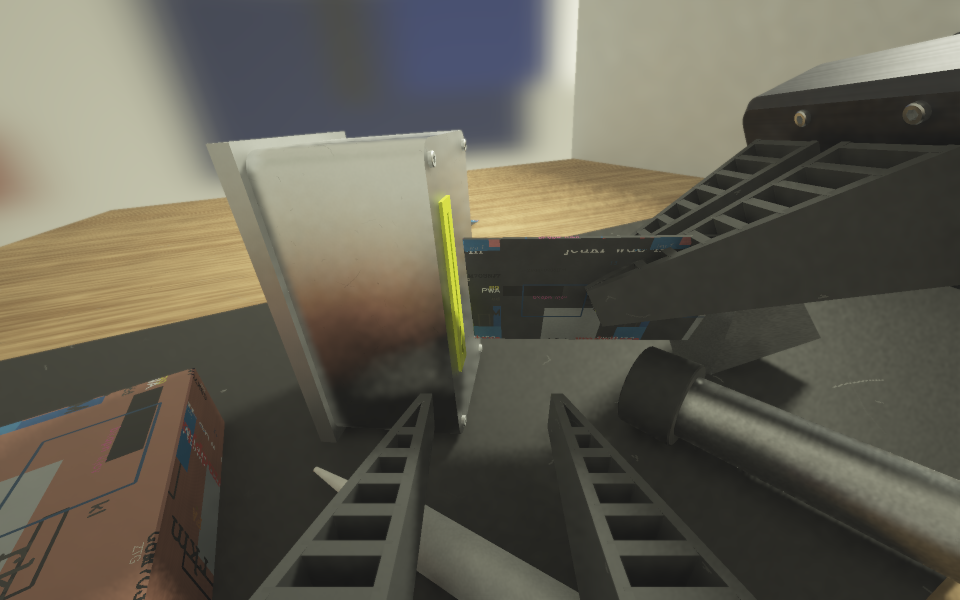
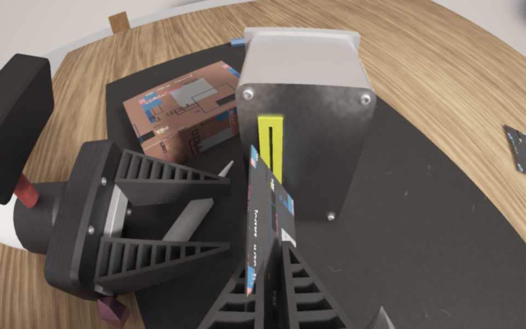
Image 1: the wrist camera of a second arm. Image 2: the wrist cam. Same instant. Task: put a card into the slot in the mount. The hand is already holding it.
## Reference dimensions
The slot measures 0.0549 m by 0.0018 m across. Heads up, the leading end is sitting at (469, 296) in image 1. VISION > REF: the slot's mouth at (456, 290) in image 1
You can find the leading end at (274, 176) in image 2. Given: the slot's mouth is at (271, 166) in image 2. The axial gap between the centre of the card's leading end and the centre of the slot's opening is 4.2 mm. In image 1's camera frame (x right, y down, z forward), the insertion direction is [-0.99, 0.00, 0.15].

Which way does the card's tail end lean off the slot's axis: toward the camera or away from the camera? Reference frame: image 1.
away
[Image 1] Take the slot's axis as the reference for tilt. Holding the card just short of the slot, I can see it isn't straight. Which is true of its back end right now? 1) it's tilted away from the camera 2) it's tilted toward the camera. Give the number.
1
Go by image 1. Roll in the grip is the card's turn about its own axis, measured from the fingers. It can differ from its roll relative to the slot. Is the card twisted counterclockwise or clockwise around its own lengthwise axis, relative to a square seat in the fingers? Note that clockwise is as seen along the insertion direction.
counterclockwise
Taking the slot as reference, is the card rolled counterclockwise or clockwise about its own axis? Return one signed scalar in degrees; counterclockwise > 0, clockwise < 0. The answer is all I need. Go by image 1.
23
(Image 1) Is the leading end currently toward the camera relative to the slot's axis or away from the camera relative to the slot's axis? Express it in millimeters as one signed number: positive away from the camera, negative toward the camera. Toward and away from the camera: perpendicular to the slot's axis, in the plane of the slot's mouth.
3.1
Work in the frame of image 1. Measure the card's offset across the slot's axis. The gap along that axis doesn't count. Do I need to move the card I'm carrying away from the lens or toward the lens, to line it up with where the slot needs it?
I need to move it toward the lens.
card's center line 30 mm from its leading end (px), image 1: (553, 296)
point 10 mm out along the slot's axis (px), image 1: (484, 290)
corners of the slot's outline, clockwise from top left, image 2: (268, 127), (272, 127), (273, 195), (270, 194)
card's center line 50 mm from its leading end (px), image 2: (276, 269)
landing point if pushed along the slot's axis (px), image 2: (274, 170)
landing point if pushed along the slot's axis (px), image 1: (458, 296)
